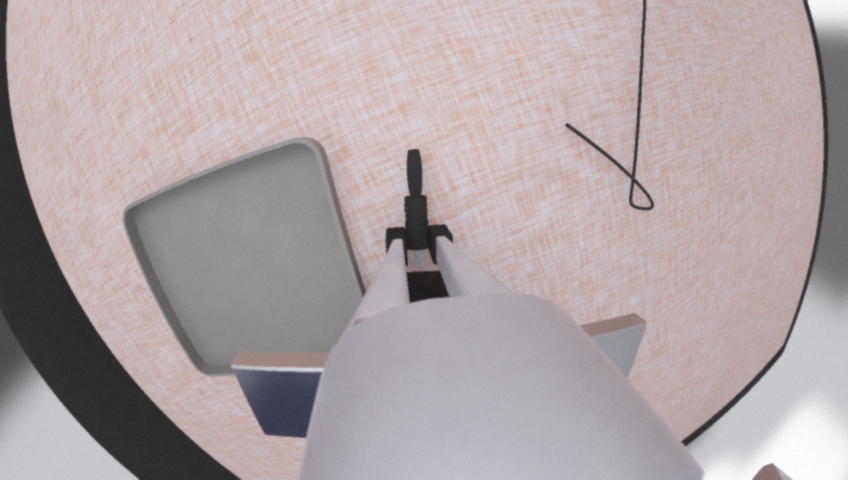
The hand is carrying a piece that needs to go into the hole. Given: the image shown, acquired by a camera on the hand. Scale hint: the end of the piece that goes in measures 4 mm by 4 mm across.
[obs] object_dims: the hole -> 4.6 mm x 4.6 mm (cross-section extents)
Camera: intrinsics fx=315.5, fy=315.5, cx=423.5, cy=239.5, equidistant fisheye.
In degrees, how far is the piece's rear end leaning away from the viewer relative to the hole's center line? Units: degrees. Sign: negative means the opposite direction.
2.6
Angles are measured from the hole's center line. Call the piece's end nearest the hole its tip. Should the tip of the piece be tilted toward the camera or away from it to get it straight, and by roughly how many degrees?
Away from the camera, 2.6°
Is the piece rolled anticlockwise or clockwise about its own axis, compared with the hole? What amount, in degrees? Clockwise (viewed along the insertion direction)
Can't tell exactly from this view: probably between 27.0 degrees clockwise and 36.0 degrees anticlockwise. I'd look again from closer, or from another side.
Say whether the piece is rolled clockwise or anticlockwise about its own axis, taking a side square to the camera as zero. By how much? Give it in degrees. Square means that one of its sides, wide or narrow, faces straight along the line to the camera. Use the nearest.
Hard to tell from this view: probably between 42.0 degrees clockwise and 21.0 degrees anticlockwise. A closer look or another angle would help.
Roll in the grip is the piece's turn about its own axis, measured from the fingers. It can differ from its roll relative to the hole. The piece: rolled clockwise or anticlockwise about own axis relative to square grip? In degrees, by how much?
Unclear from this view: somewhere between 33.0 degrees clockwise and 30.0 degrees anticlockwise. A closer look or another angle would help.
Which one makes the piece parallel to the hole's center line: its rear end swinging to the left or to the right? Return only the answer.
right
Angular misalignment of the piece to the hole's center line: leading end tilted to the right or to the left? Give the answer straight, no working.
right
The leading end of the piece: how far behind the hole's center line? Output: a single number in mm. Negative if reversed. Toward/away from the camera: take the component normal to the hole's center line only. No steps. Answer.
-1.8
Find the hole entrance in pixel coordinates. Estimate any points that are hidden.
x=405, y=278
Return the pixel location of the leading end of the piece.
x=418, y=265
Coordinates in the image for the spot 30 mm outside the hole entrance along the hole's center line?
x=403, y=226
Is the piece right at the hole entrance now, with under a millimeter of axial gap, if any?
no
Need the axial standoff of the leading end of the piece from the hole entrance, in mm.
8.4
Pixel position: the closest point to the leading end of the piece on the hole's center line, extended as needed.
x=404, y=264
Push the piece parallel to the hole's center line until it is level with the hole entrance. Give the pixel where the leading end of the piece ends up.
x=418, y=279
